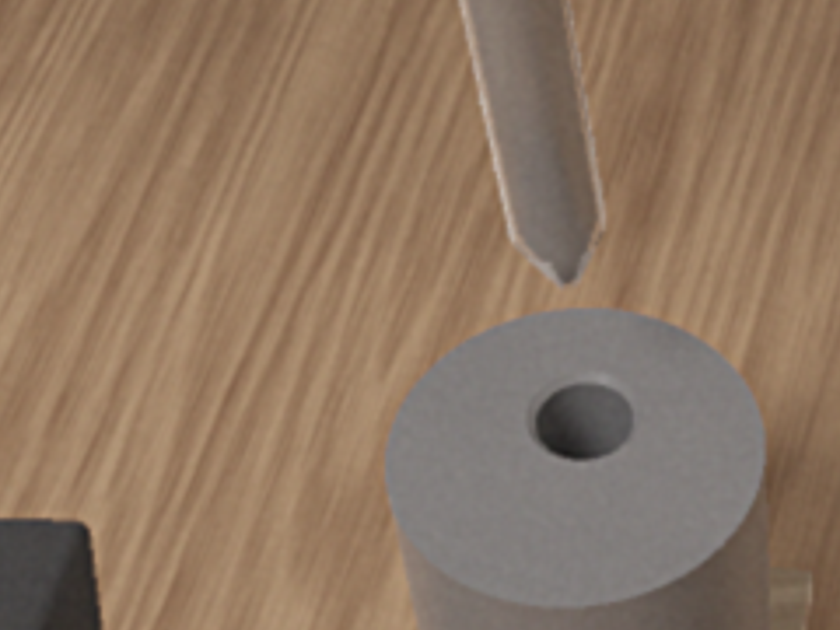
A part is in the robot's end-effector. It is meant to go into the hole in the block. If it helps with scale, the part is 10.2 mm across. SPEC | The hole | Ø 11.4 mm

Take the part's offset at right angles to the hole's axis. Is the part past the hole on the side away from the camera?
Yes

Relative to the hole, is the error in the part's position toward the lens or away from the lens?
Away from the lens

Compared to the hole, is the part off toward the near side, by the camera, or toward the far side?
Toward the far side, 1.4 mm.

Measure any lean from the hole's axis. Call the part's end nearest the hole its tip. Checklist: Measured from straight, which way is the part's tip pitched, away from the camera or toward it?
The tip is pitched 3° away from the camera.

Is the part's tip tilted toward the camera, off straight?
No.

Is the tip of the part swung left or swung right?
It's swung right.
